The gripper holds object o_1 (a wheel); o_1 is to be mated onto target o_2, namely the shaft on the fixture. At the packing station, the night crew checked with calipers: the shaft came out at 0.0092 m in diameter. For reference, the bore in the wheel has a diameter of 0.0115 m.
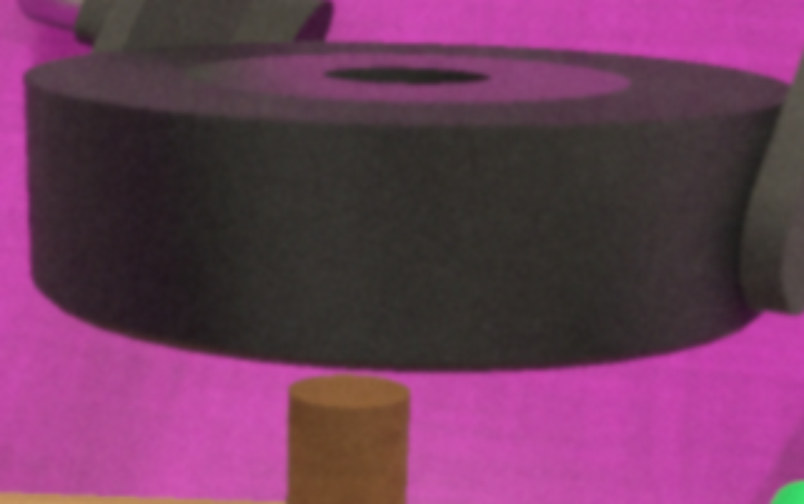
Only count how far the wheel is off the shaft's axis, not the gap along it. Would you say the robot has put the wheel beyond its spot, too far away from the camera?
No
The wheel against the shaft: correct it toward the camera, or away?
away
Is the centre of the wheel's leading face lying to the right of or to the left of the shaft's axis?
Right
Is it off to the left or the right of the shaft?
right
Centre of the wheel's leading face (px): (399, 281)
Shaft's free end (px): (349, 390)
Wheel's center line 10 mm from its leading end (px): (404, 137)
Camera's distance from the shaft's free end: 13.4 cm
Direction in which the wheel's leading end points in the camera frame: [-0.01, 0.94, 0.33]
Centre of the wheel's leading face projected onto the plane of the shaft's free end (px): (394, 405)
